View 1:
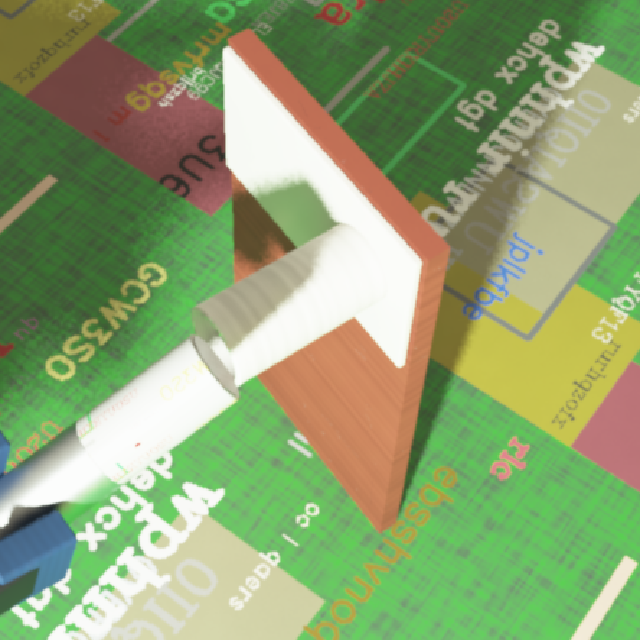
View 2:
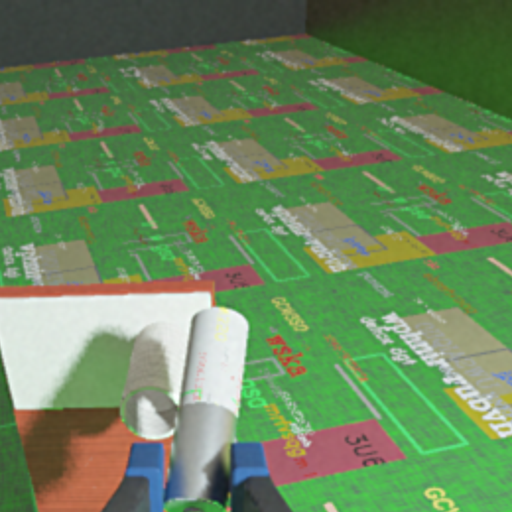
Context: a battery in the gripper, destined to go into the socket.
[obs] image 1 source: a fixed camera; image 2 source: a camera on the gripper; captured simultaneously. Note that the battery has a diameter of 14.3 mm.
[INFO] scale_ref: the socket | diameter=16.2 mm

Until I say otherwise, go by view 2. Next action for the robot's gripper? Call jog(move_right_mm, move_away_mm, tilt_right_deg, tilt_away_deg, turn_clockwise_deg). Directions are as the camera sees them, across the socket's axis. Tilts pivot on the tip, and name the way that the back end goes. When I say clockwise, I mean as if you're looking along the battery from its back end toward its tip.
jog(-15.0, 37.6, 2, -27, 0)
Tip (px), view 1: (216, 365)
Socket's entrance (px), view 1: (214, 347)
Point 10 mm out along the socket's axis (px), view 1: (173, 371)
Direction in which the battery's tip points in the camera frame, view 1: [0.80, -0.59, -0.10]
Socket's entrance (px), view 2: (151, 413)
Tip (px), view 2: (219, 324)
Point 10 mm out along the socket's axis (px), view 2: (148, 433)
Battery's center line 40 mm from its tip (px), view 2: (199, 470)
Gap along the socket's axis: 12.3 mm
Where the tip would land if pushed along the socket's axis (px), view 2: (220, 301)
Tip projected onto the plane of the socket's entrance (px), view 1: (273, 332)

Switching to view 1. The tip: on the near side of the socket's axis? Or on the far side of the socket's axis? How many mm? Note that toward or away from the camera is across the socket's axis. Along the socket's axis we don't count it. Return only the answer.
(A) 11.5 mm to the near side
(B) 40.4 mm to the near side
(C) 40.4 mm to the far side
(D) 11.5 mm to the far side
B

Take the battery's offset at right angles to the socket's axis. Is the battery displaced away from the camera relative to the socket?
No
